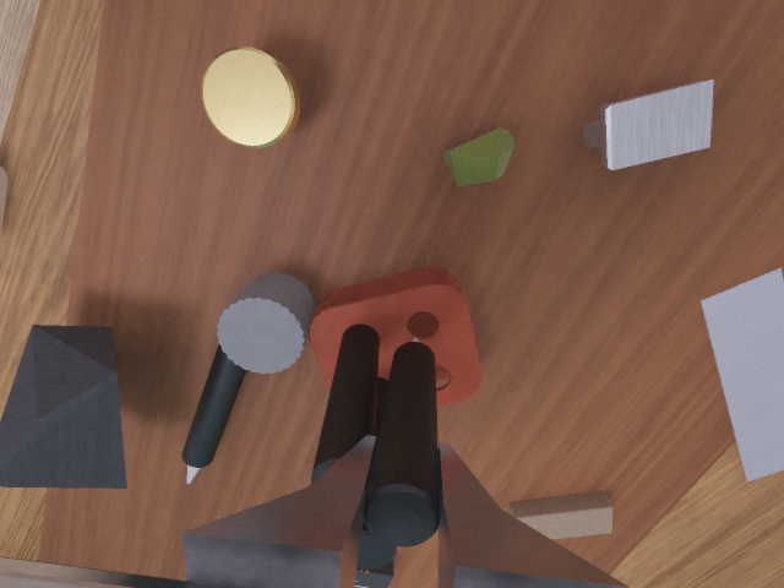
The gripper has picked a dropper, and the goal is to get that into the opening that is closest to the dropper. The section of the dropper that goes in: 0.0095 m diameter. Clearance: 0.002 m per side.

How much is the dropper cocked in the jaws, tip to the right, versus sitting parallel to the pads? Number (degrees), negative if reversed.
0
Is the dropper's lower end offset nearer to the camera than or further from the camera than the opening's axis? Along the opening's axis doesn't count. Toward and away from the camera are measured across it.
further
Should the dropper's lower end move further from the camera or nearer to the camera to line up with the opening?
nearer
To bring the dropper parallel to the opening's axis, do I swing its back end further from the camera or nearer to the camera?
further
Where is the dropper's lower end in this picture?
(415, 339)
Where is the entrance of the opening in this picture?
(422, 325)
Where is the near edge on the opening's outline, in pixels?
(421, 311)
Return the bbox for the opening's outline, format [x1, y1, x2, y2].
[406, 311, 439, 339]
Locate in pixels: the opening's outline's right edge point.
(439, 323)
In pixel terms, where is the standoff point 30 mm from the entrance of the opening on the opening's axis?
(428, 365)
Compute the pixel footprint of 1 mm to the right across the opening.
2.4
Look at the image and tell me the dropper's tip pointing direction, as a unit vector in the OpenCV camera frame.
[0.09, -0.28, 0.96]
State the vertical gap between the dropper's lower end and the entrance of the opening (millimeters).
0.3
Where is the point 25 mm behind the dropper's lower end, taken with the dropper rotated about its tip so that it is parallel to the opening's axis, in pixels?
(419, 372)
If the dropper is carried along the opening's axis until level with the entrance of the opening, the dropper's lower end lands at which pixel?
(415, 339)
